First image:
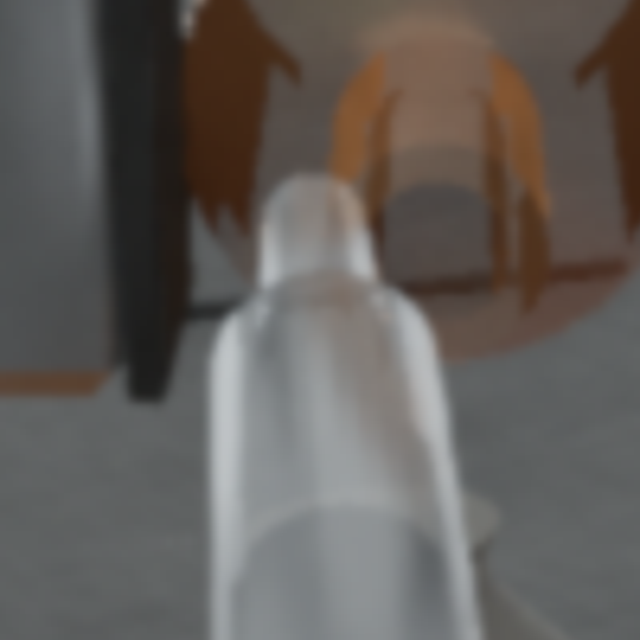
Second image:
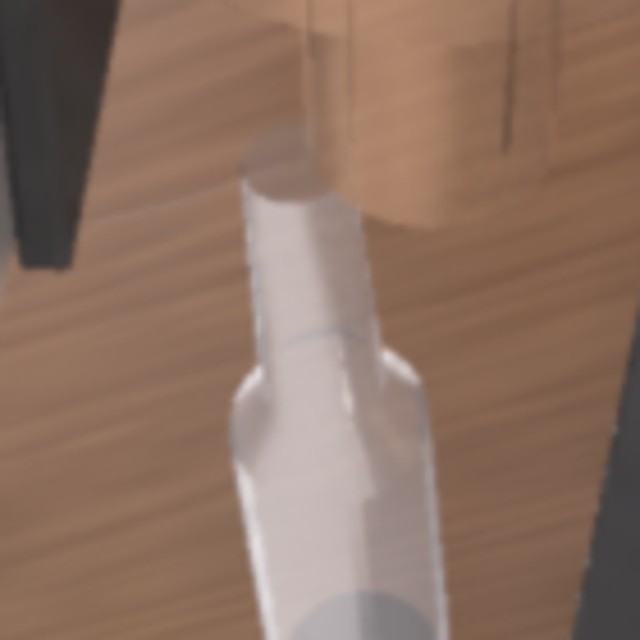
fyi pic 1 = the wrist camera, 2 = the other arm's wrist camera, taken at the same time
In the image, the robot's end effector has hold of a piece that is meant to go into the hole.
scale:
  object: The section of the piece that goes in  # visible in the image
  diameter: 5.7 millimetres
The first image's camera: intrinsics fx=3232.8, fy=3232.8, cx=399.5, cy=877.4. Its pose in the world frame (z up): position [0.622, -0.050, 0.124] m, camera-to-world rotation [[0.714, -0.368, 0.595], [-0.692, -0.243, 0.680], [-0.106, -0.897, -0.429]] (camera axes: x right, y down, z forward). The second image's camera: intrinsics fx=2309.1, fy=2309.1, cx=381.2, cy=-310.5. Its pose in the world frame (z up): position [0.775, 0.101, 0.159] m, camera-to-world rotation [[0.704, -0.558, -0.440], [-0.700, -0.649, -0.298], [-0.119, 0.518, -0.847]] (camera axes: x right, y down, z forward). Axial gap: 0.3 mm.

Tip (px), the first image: (313, 222)
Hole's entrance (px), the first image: (436, 253)
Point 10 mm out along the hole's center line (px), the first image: (436, 335)
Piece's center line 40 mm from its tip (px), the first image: (345, 617)
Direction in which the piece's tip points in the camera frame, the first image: [-0.05, -0.53, 0.85]
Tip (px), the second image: (294, 161)
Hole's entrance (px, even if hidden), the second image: (430, 128)
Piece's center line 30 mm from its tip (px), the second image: (348, 562)
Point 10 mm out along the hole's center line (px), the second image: (428, 278)
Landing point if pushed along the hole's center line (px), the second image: (294, 156)
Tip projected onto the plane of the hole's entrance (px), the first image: (313, 219)
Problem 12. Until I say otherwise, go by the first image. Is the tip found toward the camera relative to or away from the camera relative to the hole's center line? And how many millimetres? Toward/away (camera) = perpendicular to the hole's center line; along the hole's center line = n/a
Toward, 1.3 mm
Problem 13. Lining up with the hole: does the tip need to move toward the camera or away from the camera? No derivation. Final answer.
Away
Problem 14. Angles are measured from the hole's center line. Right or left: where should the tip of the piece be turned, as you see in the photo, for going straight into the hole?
right
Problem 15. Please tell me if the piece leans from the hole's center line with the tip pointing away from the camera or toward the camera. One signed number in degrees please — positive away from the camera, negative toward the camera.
0.3
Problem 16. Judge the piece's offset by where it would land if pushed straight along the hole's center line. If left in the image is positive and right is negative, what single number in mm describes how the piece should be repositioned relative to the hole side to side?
-5.8 mm
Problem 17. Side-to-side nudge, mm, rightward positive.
5.8 mm
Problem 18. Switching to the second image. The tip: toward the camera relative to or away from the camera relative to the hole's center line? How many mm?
Toward, 1.4 mm
